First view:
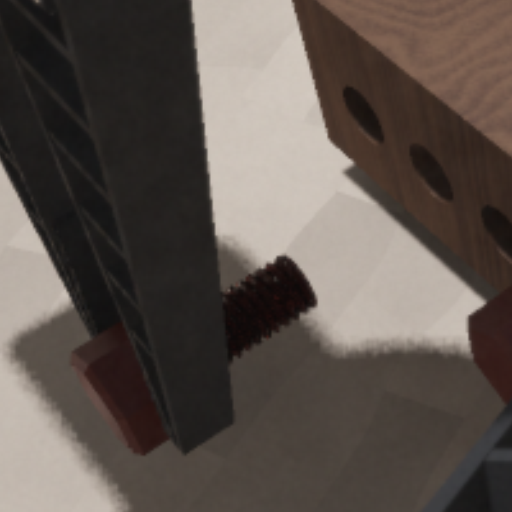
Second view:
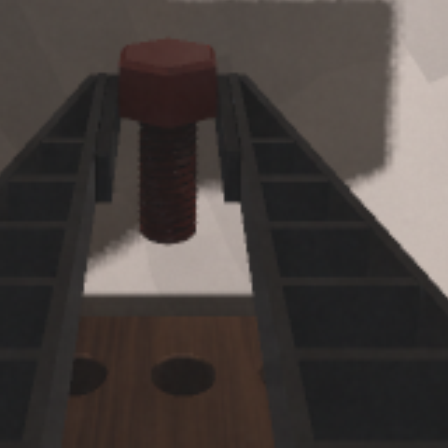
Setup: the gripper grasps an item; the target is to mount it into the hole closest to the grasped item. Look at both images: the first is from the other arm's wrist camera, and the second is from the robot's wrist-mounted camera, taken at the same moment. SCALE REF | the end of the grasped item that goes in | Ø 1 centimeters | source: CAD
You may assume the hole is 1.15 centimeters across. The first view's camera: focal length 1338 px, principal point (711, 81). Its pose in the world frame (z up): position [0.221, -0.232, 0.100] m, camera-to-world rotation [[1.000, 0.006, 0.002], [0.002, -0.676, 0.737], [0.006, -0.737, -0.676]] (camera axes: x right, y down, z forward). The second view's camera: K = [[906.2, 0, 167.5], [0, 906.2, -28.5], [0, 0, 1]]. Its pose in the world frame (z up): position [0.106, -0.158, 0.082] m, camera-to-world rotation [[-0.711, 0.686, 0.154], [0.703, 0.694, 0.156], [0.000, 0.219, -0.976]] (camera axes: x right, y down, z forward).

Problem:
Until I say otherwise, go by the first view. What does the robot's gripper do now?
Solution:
Shift the item 3.1 mm up in the image and 0.5 mm farther from the camera. Then slide it straight in.

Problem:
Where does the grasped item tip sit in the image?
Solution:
(299, 280)

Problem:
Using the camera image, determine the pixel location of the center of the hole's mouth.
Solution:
(430, 173)

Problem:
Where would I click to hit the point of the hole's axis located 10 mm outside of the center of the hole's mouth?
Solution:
(379, 206)

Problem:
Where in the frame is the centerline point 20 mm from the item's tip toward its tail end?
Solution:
(179, 357)

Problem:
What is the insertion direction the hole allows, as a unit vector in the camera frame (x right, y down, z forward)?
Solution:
[0.70, -0.48, 0.53]

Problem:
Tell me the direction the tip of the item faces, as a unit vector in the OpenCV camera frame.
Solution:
[0.70, -0.48, 0.53]

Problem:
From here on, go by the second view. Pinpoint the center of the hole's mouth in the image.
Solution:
(183, 374)

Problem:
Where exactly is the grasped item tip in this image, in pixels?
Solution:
(168, 230)

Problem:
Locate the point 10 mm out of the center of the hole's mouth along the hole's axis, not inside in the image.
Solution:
(183, 323)

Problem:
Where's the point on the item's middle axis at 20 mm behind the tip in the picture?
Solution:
(168, 120)

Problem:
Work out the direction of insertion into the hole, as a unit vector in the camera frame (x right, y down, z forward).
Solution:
[0.00, 0.98, 0.22]

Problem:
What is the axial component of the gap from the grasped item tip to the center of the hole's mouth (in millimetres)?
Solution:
26.7

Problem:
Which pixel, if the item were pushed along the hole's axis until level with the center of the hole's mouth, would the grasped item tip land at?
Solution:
(167, 368)

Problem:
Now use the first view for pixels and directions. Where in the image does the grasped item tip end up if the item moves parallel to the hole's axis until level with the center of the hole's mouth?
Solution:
(442, 189)

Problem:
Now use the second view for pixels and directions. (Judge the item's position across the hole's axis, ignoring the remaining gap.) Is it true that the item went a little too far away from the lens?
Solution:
Yes
